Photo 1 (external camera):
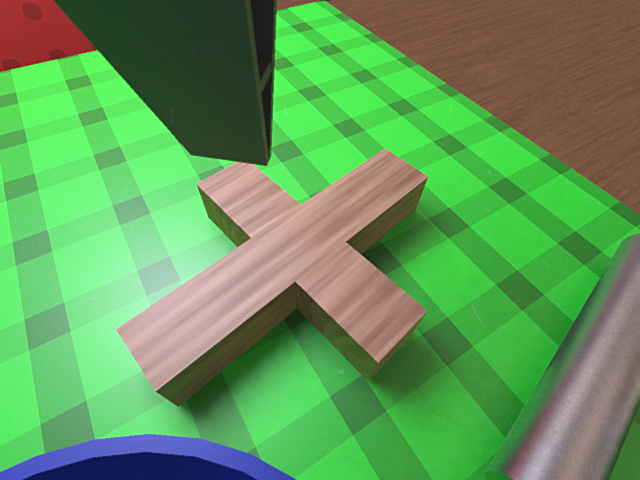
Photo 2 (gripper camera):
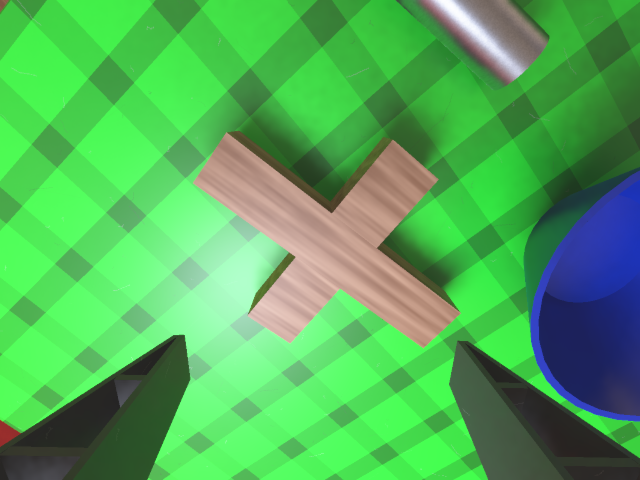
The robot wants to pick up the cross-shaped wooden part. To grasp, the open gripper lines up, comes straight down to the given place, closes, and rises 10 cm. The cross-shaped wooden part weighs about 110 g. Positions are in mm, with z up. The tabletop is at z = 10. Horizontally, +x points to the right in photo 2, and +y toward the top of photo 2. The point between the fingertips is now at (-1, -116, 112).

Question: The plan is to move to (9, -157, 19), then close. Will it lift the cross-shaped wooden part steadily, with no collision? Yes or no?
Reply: No

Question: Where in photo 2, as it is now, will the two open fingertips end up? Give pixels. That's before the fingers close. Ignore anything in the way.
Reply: (269, 313) and (404, 316)
